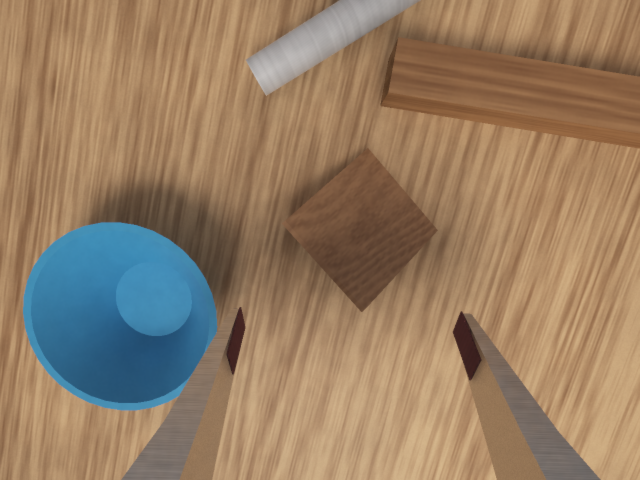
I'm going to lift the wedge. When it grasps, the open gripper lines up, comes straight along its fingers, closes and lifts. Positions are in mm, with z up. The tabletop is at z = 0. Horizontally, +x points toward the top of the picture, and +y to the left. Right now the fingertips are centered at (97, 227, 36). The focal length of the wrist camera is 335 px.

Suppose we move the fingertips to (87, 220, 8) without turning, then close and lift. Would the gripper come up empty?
Yes.

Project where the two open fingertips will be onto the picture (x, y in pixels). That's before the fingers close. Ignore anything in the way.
(271, 315) and (448, 319)

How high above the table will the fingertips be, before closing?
8 mm
